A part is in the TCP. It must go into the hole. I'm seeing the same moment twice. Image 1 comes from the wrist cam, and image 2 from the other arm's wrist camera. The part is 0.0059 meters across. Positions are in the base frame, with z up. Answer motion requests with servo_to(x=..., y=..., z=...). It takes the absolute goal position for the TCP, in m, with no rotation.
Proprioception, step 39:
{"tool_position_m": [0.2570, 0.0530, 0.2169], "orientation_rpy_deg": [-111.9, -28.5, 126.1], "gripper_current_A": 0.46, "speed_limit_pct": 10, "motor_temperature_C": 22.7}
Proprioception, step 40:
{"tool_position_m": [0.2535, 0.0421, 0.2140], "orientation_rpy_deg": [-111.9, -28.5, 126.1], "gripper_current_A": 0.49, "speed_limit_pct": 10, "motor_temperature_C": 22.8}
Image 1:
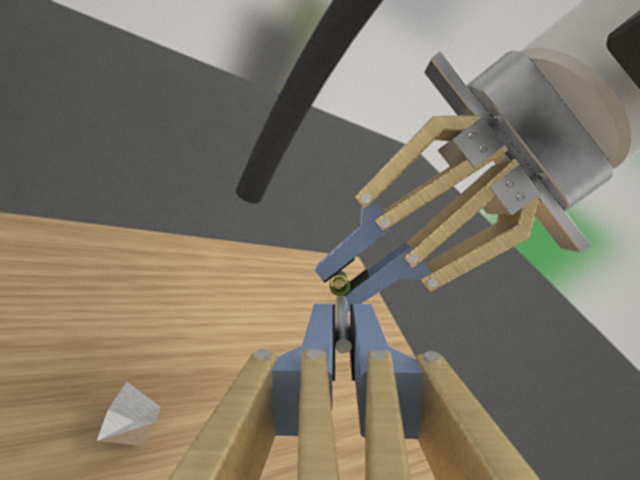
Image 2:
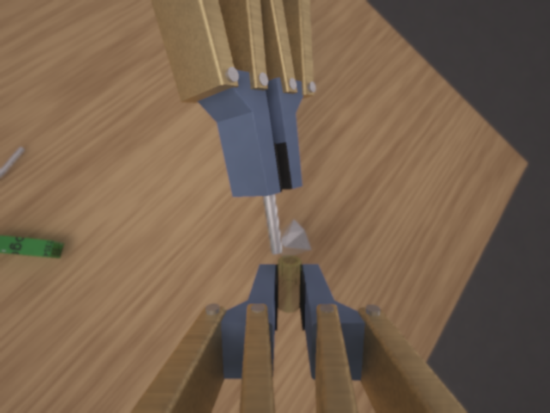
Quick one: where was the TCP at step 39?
[0.2570, 0.0530, 0.2169]

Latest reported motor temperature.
22.8 C

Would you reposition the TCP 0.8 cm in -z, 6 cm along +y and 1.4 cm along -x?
servo_to(x=0.2395, y=0.1021, z=0.2060)
